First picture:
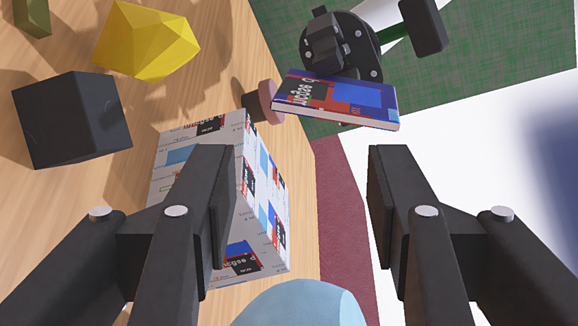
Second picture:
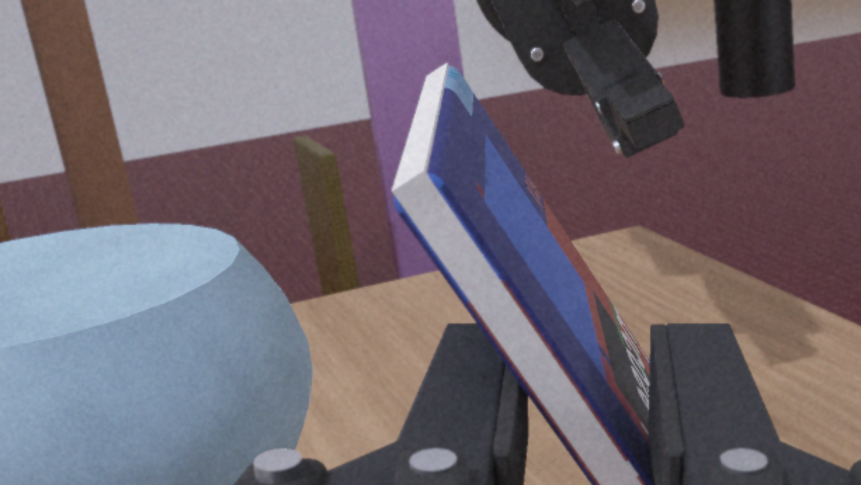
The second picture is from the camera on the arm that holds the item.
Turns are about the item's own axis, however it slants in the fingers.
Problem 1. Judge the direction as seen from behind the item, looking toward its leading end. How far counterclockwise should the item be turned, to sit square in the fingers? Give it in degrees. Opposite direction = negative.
-32
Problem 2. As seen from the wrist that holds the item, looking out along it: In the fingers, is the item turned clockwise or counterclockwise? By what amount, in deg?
Counterclockwise, 32°
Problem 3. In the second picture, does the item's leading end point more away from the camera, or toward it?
Away
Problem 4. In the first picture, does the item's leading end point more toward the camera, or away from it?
Toward
